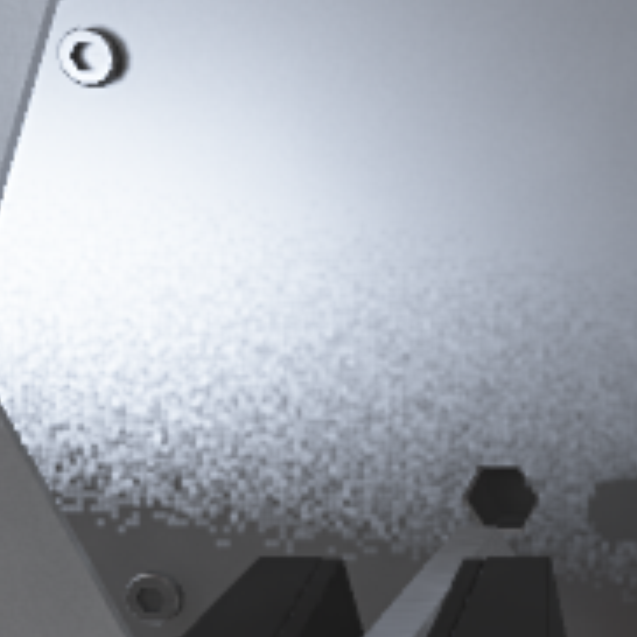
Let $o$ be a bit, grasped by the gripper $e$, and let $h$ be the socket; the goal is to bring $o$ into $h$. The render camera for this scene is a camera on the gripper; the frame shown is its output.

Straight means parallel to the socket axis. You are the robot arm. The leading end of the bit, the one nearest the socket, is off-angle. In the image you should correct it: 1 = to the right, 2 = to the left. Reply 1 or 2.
1
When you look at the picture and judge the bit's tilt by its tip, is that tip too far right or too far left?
The tip is too far left.
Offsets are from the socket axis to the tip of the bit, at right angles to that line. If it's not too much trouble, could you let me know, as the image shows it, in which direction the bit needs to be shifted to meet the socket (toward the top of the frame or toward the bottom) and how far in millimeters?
Toward the top of the frame, 2.6 mm
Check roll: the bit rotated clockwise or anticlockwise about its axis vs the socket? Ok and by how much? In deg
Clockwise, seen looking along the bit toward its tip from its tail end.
1° anticlockwise
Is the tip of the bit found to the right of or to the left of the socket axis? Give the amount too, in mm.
1.6 mm right
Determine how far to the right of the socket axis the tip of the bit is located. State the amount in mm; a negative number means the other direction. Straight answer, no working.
1.6
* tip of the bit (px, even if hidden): x=479, y=556
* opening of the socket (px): x=501, y=499
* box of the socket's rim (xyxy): [467, 469, 535, 529]
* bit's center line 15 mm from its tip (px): x=456, y=589
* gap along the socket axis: 18.3 mm
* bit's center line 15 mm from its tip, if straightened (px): x=441, y=590
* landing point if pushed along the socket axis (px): x=517, y=522
